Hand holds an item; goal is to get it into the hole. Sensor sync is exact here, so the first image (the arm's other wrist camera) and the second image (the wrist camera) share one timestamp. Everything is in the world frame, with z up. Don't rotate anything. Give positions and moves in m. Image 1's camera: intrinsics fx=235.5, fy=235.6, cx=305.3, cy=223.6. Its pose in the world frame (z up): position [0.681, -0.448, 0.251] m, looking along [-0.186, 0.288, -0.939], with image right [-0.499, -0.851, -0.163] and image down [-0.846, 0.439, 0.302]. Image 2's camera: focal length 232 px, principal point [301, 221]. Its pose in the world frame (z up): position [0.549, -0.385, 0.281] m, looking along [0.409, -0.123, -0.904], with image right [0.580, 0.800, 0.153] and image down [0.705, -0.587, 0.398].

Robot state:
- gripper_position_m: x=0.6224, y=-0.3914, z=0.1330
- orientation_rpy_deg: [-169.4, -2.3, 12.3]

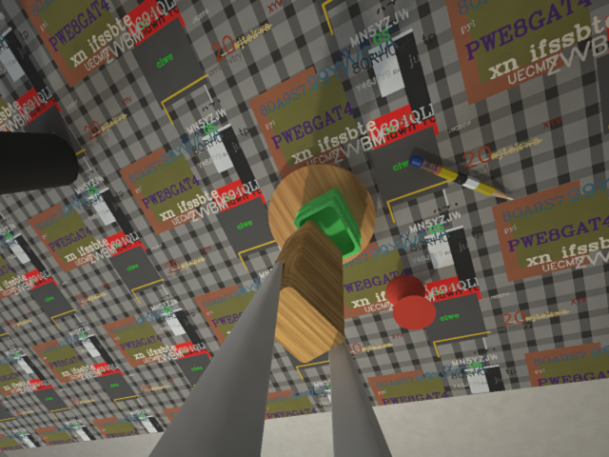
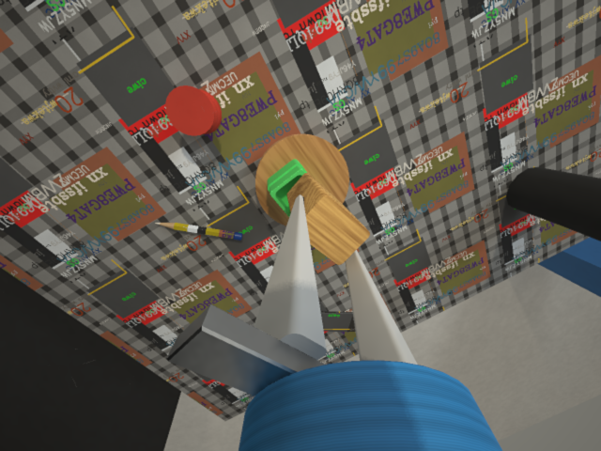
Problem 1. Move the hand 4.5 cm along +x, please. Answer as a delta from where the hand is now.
x=0.0450, y=0.0000, z=0.0000

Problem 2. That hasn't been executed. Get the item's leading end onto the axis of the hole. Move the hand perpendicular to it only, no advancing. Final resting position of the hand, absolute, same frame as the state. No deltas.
x=0.6228, y=-0.4024, z=0.1330
